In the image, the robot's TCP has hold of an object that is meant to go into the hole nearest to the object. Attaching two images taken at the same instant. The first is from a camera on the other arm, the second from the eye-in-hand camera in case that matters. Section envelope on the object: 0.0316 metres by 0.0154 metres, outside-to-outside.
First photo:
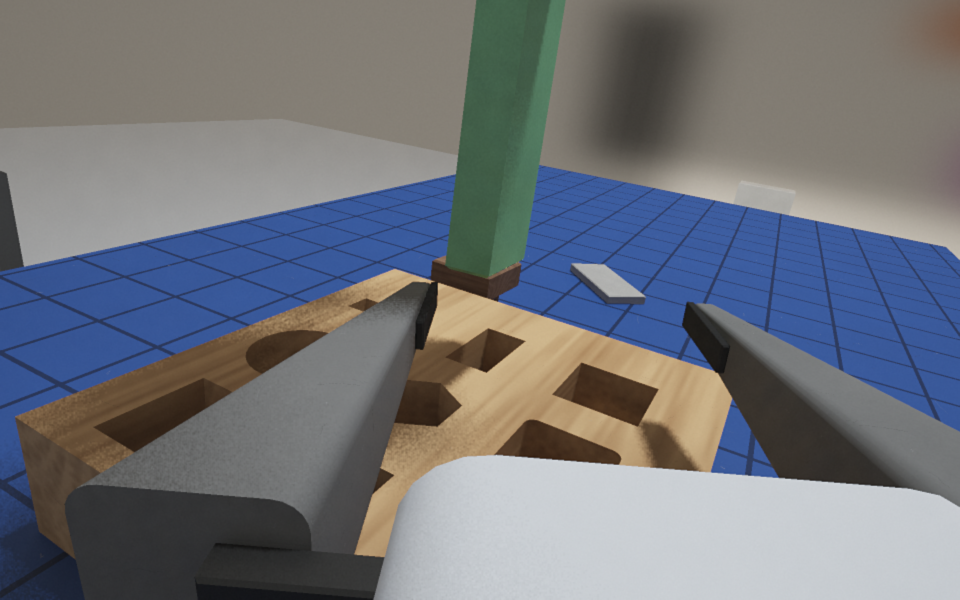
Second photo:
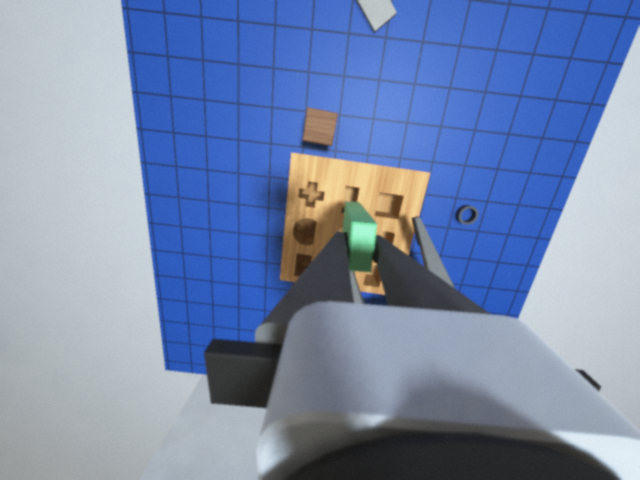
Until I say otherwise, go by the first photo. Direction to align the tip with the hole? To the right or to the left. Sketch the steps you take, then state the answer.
Tip at (486, 265), hole at (487, 348)
Gap along the axis ≈ 36.5 mm
Pushed straight in, it lands at (473, 359)
Its miss has a component of 12.1 px to the left
Scale that way ≈ 2.69 px/mm
Offset = 12.1 / 2.69 = 4.5 mm
Final answer: right
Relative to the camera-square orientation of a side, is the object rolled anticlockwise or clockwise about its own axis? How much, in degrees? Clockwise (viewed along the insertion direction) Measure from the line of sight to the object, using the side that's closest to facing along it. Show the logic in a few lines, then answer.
Across its tip, its midline runs from (469, 260) to (503, 269)
Square to the camera, that would run from (467, 262) to (505, 267)
So it's rolled about 22° clockwise
Final answer: 22 degrees clockwise
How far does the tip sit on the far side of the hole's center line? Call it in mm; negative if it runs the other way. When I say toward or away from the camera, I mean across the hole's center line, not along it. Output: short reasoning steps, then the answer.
Tip at (486, 265), hole at (487, 348)
Gap along the axis ≈ 36.5 mm
Pushed straight in, it lands at (473, 359)
Its miss has a component of 12.7 px nearer to the camera
Scale that way ≈ 1.24 px/mm
Offset = 12.7 / 1.24 = 10.2 mm
Final answer: -10.2
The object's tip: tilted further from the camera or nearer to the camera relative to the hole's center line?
nearer
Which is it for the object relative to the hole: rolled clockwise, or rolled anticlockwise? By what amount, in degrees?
4 degrees anticlockwise
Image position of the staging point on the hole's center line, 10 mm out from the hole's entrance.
(490, 325)
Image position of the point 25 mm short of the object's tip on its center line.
(496, 191)
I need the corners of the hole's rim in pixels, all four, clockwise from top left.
(445, 357), (488, 328), (526, 341), (486, 373)
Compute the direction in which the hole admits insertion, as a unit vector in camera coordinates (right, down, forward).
[-0.12, 0.92, 0.38]
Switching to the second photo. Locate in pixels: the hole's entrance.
(350, 200)
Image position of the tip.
(351, 216)
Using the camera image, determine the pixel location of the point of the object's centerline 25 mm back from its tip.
(352, 220)
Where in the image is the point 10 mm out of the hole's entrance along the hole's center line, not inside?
(350, 201)
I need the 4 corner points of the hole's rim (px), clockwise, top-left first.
(345, 185), (359, 187), (354, 214), (341, 212)
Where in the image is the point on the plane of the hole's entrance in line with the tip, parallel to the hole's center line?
(349, 209)
